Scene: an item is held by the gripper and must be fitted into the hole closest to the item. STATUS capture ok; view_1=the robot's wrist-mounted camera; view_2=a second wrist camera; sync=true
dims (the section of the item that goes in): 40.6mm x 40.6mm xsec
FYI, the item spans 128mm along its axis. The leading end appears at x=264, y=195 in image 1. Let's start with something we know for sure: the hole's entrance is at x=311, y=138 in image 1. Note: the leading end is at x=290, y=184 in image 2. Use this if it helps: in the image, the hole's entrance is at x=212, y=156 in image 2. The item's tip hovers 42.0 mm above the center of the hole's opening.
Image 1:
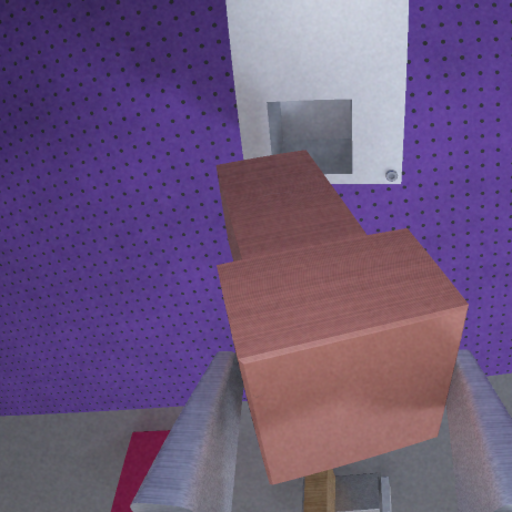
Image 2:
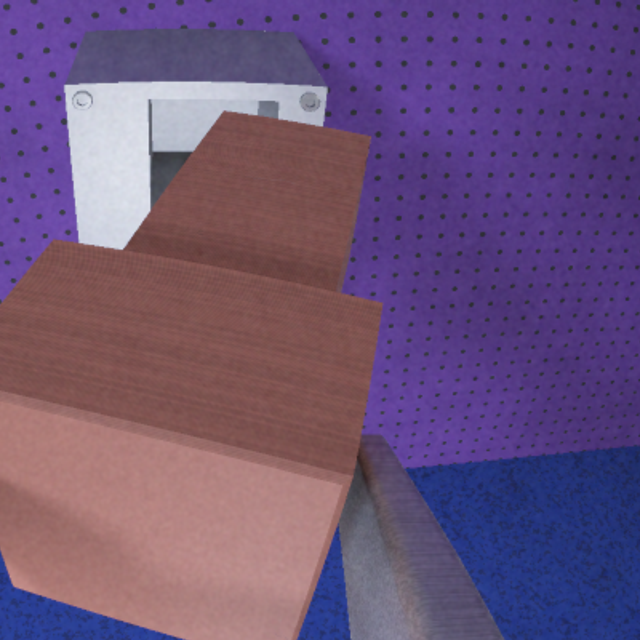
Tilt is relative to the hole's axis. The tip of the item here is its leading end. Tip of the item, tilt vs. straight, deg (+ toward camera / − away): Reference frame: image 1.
-5.2°
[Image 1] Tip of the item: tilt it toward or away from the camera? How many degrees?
Toward, 5.2°
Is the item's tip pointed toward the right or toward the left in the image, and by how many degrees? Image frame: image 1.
Toward the left, 17.5°
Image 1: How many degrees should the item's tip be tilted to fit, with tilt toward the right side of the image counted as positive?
17.5°
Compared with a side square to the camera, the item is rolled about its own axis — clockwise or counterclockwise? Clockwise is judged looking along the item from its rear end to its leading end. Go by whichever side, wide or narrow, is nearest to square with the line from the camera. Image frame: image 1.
Clockwise
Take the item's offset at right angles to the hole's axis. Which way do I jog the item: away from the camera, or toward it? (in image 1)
toward
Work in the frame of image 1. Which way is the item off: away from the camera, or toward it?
away
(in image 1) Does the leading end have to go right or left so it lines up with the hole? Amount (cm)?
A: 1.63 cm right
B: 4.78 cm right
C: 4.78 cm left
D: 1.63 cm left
A
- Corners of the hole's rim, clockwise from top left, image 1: x=266, y=102, x=352, y=99, x=352, y=173, x=273, y=176
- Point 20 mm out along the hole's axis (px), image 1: x=308, y=153
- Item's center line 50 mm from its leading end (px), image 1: x=289, y=252
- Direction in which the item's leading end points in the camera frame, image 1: [-0.32, -0.65, 0.69]
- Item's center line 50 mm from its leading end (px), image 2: x=252, y=276
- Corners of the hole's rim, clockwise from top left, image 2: x=147, y=99, x=279, y=101, x=270, y=211, x=150, y=210
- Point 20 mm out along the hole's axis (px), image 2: x=215, y=182
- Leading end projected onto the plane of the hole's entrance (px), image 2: x=272, y=129
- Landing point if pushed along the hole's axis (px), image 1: x=275, y=158
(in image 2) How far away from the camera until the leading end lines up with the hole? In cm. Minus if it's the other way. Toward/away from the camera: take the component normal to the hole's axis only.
0.59
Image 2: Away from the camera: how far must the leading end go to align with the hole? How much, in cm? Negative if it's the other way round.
0.59
